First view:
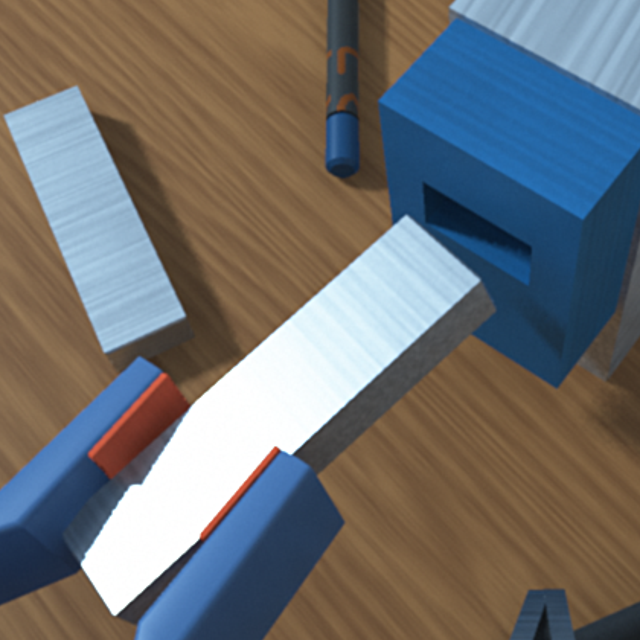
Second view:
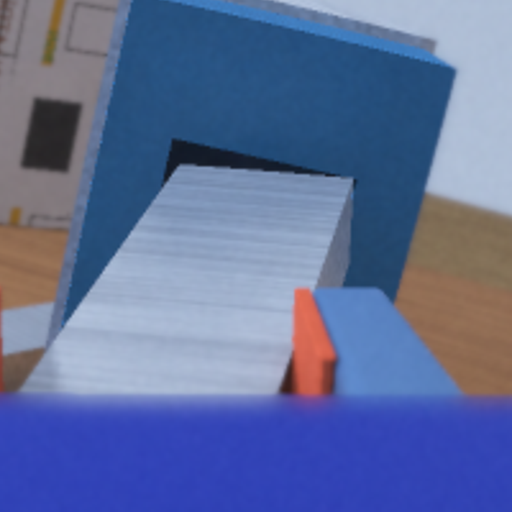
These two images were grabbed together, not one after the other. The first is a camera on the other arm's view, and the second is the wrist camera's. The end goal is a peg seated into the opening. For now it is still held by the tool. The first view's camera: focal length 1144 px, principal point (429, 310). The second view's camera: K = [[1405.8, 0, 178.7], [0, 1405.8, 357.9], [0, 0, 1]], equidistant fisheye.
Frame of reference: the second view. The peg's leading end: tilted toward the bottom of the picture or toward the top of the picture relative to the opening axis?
Up

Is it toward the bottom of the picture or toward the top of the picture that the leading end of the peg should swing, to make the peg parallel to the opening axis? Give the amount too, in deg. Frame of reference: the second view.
8 degrees down

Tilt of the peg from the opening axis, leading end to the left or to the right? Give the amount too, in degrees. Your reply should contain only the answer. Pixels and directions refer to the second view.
14 degrees right

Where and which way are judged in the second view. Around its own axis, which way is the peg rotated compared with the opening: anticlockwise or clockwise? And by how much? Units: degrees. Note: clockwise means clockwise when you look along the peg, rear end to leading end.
12 degrees anticlockwise

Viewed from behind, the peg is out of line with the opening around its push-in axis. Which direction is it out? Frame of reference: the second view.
Counterclockwise

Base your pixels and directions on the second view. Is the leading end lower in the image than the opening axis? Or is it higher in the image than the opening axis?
Higher

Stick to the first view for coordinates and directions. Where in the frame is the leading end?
(453, 260)

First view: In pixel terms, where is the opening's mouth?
(476, 234)

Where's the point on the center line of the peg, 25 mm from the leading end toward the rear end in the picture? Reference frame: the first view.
(325, 376)

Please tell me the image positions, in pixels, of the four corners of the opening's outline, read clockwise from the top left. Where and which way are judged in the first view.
(422, 181), (532, 246), (528, 286), (425, 222)

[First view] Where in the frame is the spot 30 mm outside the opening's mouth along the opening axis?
(351, 382)

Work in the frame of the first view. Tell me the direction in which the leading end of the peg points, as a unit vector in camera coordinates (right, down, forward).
[0.73, -0.67, 0.12]

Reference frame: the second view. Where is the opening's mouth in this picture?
(252, 211)

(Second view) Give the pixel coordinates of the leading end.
(265, 212)

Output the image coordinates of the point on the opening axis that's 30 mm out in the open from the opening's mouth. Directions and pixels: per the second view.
(278, 292)

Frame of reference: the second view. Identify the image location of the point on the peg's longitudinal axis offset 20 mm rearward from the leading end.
(225, 293)

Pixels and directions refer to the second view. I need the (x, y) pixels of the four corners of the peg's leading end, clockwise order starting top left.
(184, 167), (349, 180), (345, 257), (184, 243)

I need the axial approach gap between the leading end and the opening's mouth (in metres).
0.0064

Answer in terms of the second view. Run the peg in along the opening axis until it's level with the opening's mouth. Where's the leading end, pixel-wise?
(260, 198)

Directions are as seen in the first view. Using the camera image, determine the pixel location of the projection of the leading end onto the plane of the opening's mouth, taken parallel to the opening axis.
(478, 230)

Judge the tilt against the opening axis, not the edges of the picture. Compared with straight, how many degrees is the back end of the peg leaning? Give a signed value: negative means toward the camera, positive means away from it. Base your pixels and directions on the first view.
+14°

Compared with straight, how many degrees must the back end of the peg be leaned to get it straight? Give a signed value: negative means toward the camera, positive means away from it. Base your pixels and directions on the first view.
-14°
